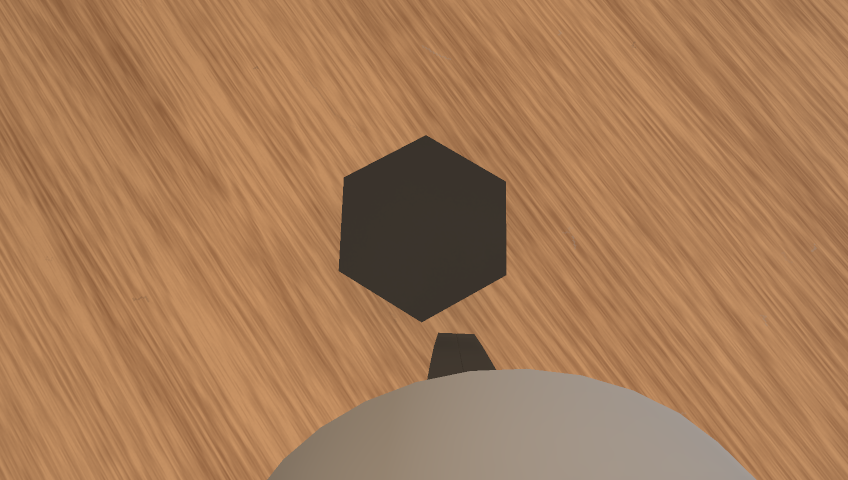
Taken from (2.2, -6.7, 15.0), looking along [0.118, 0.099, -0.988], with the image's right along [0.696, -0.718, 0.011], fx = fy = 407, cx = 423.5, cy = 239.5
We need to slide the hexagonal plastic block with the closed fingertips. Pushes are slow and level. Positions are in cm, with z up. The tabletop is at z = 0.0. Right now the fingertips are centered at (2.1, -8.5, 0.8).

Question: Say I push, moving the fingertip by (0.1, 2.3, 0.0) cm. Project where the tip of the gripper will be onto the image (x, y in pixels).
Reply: (410, 291)

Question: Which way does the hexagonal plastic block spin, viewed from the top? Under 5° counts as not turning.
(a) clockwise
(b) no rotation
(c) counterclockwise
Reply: a

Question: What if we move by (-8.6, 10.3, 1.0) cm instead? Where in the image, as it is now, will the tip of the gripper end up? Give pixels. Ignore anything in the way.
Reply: (37, 312)
